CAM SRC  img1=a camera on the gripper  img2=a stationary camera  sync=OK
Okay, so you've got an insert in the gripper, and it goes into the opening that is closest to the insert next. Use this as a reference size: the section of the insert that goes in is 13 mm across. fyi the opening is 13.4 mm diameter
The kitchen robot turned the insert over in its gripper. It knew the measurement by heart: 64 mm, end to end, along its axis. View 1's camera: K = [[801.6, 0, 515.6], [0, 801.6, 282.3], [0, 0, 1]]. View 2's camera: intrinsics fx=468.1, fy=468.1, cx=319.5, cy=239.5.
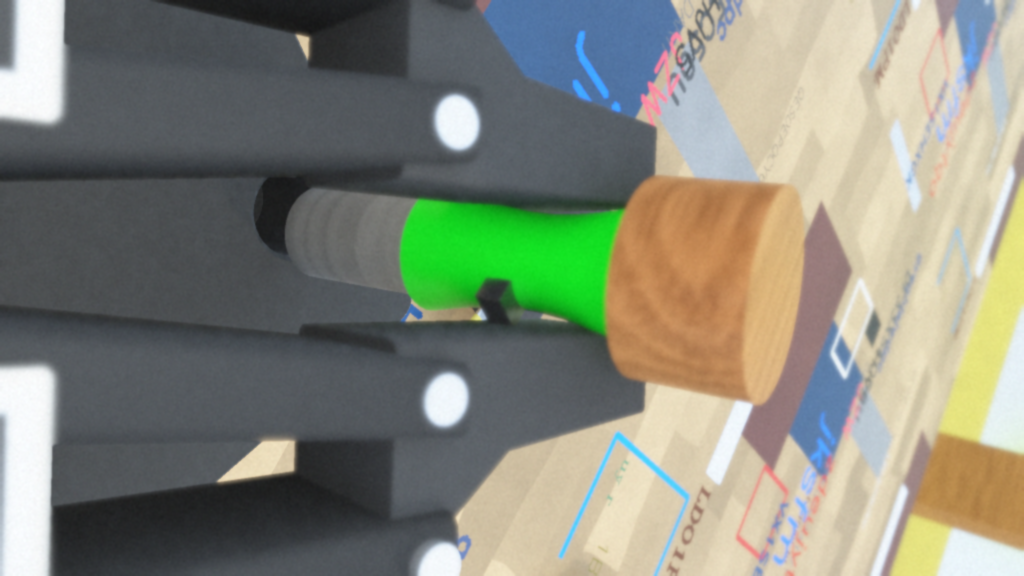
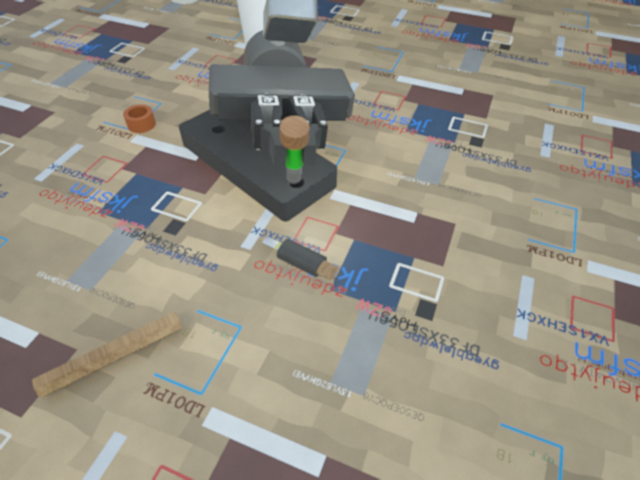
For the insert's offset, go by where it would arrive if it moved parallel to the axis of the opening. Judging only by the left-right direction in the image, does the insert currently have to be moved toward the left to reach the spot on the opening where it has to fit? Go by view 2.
No
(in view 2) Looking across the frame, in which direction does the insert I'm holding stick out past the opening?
To the left.
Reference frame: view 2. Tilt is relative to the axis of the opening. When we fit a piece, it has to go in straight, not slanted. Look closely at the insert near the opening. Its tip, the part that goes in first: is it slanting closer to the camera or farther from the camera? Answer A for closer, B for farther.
B
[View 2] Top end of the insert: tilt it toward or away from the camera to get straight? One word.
away
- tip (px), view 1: x=318, y=231
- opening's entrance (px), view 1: x=297, y=212
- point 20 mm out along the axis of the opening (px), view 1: x=381, y=227
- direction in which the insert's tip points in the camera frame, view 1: [-0.85, -0.13, 0.51]
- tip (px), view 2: x=293, y=177
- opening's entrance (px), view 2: x=296, y=182
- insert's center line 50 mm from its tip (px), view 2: x=294, y=139
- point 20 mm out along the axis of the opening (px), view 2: x=295, y=165
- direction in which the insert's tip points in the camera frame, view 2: [-0.06, 0.50, 0.87]
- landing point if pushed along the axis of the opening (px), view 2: x=294, y=182
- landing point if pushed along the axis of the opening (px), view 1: x=295, y=226
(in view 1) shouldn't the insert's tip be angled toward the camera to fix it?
no
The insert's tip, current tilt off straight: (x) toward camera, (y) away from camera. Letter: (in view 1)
x
